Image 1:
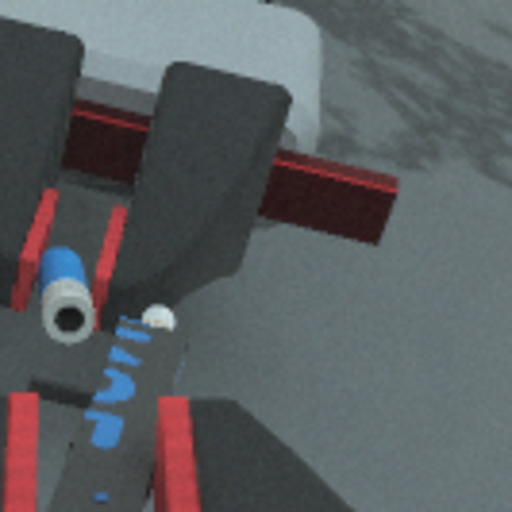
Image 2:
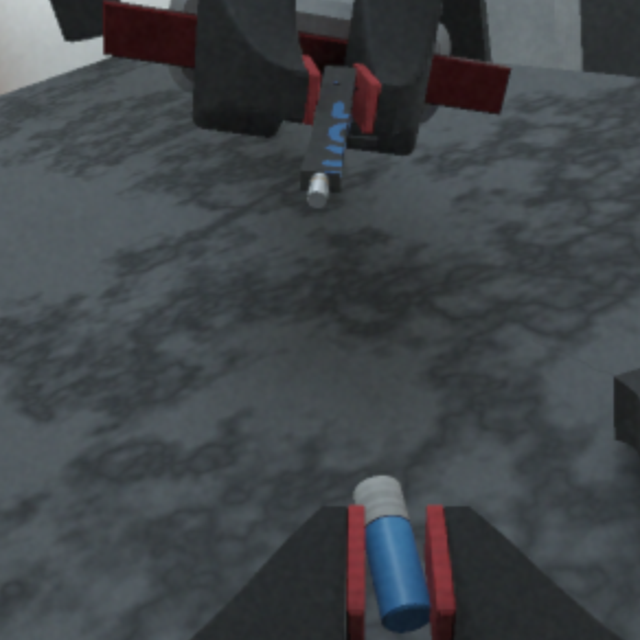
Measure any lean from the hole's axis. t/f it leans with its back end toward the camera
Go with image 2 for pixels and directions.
false

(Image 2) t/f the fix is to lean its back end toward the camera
true

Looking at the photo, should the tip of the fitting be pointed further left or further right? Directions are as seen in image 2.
It should be pointed further right.

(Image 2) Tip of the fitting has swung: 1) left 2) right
1

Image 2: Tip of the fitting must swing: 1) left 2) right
2

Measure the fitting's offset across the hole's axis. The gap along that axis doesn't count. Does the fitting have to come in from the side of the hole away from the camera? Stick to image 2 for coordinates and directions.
No

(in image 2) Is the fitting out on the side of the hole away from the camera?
No
